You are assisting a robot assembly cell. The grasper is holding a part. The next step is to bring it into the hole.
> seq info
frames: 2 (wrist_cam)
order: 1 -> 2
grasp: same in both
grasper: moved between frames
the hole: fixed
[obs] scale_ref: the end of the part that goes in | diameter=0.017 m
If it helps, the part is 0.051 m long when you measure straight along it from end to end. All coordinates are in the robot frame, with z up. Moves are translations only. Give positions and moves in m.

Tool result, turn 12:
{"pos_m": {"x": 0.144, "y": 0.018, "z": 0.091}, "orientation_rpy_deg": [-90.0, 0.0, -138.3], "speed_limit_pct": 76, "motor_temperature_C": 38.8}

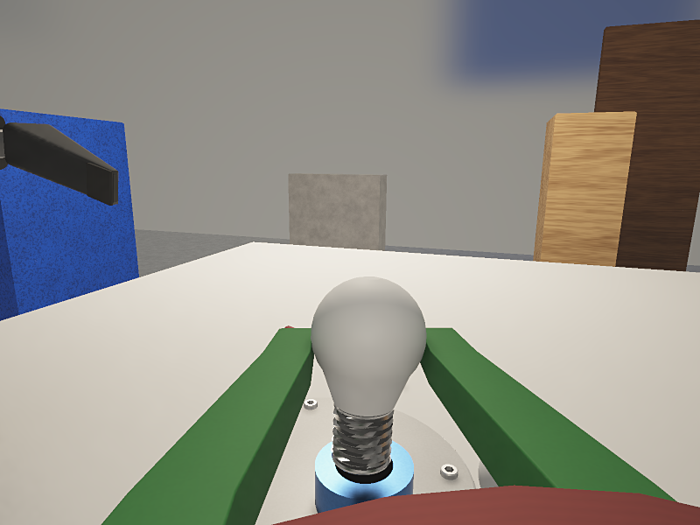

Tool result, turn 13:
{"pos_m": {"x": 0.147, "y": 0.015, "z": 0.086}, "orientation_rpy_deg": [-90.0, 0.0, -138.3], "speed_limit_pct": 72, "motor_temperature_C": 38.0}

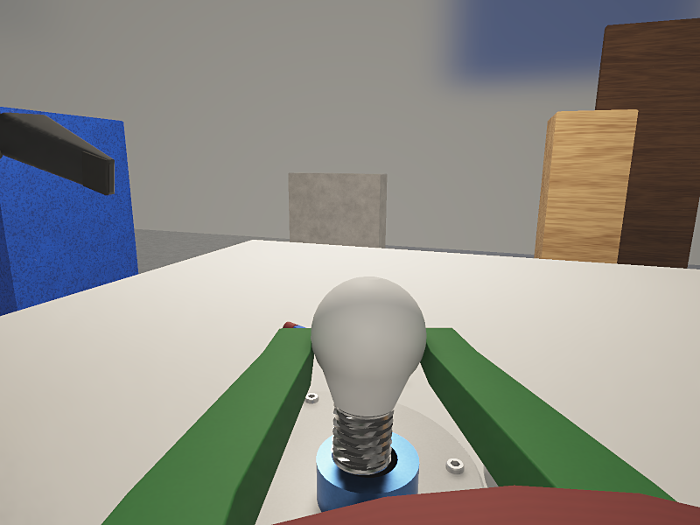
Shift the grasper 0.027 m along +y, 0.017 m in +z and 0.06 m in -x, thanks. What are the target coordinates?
{"x": 0.087, "y": 0.042, "z": 0.103}

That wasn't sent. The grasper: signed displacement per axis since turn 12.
{"x": 0.003, "y": -0.003, "z": -0.005}
